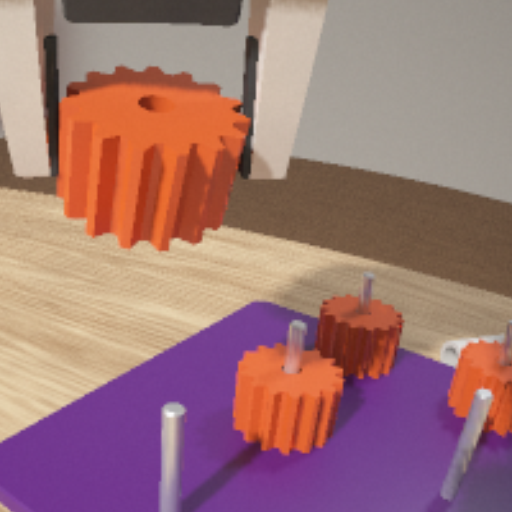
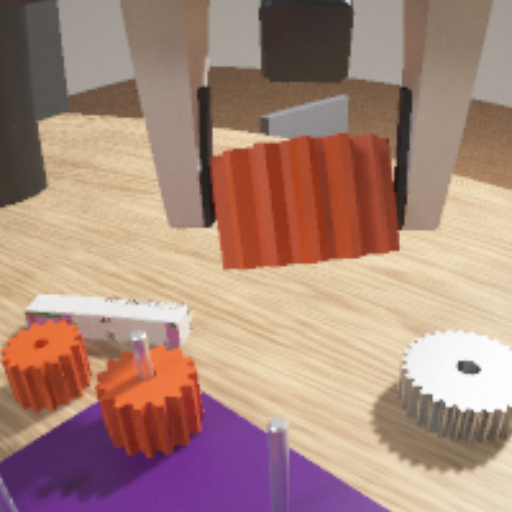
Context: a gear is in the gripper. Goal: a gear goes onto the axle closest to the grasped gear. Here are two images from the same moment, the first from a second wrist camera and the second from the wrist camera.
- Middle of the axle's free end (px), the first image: [174, 407]
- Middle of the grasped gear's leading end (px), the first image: [142, 195]
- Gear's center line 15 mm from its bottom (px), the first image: [151, 134]
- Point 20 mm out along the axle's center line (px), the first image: [176, 333]
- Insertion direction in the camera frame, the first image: [-0.01, 0.87, 0.49]
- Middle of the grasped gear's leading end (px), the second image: [311, 257]
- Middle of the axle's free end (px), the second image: [277, 422]
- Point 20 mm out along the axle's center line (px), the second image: [276, 360]
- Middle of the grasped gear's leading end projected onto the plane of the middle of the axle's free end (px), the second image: [307, 437]
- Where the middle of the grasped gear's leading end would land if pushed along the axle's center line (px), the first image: [141, 394]
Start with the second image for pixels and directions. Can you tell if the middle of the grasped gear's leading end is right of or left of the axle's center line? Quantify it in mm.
8 mm right
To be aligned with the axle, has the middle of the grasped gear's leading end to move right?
No
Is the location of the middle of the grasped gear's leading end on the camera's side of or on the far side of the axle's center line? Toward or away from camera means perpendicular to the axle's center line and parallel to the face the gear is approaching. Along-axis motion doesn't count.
Camera's side
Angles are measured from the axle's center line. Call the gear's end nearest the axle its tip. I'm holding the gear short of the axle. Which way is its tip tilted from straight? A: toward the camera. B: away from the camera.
A
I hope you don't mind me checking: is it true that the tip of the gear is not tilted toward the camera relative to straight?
No
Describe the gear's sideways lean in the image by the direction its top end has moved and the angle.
Left, 7°
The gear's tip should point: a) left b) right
a
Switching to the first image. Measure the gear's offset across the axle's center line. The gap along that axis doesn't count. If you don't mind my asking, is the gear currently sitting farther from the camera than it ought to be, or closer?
farther
